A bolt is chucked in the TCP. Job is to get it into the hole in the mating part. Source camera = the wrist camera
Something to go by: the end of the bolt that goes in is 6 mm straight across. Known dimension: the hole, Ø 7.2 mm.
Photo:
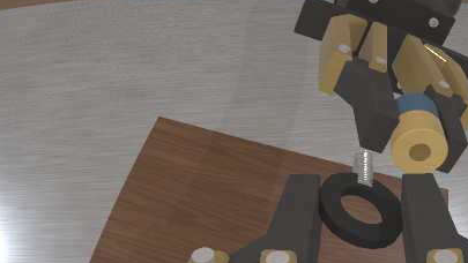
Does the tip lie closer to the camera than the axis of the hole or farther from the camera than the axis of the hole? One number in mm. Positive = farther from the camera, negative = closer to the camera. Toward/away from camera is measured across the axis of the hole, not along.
-5
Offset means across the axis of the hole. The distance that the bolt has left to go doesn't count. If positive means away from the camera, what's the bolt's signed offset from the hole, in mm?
-5 mm
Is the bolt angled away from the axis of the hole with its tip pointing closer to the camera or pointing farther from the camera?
farther
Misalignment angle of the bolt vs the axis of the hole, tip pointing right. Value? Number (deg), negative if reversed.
1.3
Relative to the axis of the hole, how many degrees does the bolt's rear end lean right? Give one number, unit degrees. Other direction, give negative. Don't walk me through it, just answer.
-1.3
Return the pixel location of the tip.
(363,157)
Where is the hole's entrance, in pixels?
(420,153)
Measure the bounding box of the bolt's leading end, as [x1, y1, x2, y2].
[353, 149, 372, 164]
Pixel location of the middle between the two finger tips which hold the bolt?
(361,197)
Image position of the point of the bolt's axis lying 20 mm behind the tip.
(361,201)
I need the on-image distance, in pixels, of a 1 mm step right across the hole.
3.1
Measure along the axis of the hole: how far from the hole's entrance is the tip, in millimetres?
6 mm
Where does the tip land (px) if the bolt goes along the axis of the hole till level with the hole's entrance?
(363,146)
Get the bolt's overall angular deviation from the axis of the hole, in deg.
2.2
